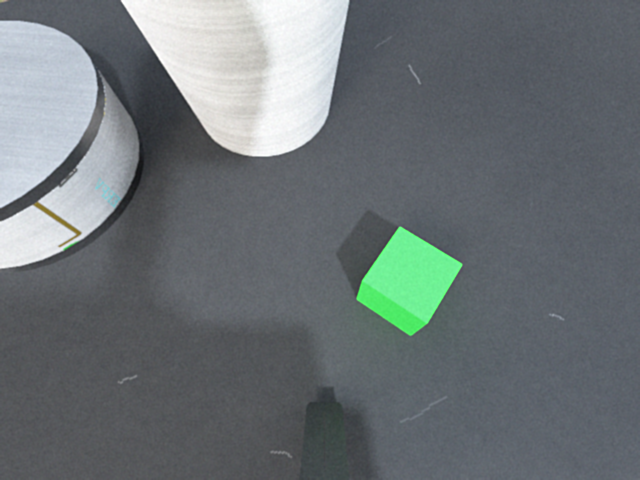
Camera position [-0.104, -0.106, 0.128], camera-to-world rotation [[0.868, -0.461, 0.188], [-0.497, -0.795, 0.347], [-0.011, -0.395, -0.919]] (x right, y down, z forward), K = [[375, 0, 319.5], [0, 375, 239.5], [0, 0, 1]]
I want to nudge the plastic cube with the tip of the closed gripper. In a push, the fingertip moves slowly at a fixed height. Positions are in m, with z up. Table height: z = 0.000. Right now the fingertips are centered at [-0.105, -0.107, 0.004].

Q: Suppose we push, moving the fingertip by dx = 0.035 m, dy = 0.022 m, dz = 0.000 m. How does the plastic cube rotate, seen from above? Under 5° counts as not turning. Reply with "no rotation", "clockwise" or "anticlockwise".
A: clockwise
